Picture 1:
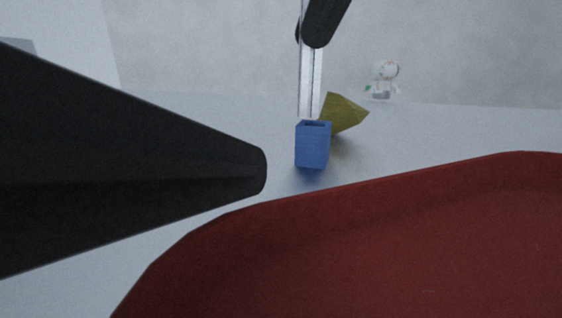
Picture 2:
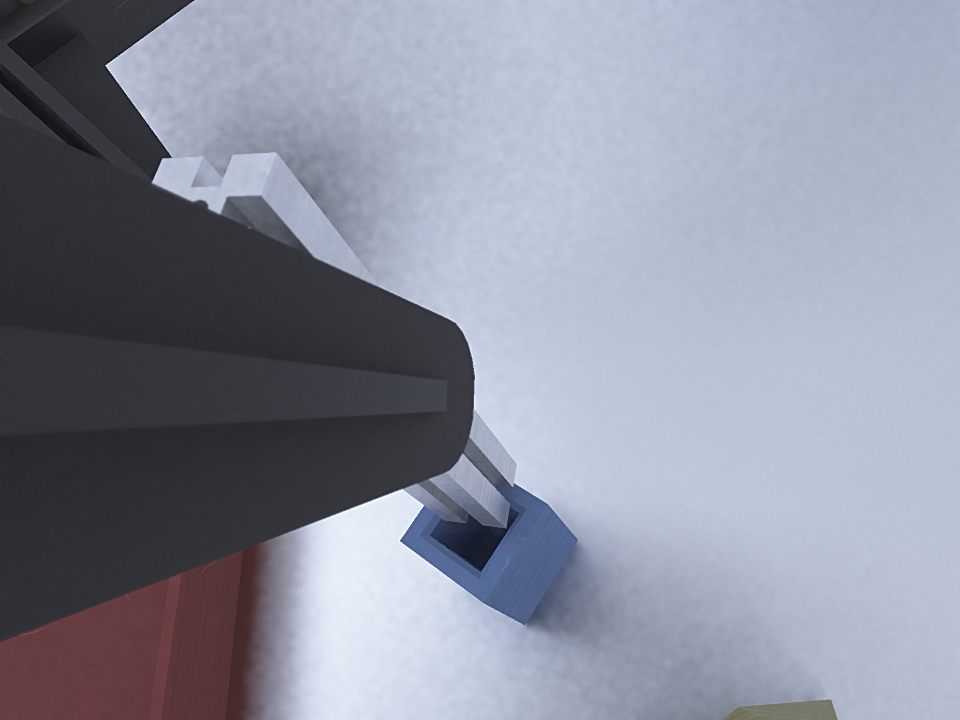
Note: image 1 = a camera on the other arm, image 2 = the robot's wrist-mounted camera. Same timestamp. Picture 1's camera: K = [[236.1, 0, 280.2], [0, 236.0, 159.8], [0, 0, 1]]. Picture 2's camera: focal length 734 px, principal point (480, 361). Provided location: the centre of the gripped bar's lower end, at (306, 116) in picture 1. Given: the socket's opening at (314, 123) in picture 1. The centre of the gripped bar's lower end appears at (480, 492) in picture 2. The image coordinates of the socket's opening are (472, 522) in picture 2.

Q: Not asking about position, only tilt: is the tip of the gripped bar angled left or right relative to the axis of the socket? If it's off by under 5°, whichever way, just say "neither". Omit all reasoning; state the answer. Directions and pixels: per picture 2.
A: neither
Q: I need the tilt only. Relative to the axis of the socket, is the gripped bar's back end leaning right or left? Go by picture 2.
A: Right
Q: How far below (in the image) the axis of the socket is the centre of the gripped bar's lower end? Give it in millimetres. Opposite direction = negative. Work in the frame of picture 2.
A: -4
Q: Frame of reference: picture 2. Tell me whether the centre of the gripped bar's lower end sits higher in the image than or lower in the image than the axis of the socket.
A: Higher
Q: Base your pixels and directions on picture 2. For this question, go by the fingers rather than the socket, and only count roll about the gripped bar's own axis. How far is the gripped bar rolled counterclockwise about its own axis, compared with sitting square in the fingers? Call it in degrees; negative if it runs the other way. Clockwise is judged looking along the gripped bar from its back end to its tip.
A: -0.1
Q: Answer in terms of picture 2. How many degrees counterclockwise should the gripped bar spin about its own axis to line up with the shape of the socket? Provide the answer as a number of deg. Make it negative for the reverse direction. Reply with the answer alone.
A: -25.0
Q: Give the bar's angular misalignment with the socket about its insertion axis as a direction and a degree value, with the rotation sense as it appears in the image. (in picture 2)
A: anticlockwise 25.0 deg
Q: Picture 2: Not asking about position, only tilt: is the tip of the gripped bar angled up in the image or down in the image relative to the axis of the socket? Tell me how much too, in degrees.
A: Up, 1.4°
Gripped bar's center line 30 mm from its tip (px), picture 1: (309, 58)
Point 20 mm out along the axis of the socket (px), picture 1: (316, 86)
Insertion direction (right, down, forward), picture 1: [0.00, 0.93, 0.38]
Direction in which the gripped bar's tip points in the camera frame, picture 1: [-0.01, 0.94, 0.34]
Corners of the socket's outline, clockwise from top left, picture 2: (465, 477), (517, 511), (478, 570), (427, 534)
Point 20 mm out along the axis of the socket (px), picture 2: (423, 484)
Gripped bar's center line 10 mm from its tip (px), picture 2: (461, 473)
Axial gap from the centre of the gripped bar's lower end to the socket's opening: 3 mm
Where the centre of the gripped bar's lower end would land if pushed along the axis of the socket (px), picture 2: (487, 498)
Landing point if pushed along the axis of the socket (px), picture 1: (306, 123)
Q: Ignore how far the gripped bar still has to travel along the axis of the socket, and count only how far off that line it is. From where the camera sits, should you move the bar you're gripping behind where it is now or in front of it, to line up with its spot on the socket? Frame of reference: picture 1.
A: In front
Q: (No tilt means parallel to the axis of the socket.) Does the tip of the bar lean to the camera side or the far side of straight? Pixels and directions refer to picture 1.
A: It leans to the camera side, by 2.6°.
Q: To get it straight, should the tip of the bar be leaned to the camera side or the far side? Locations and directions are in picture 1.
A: Lean it 2.6° to the far side.
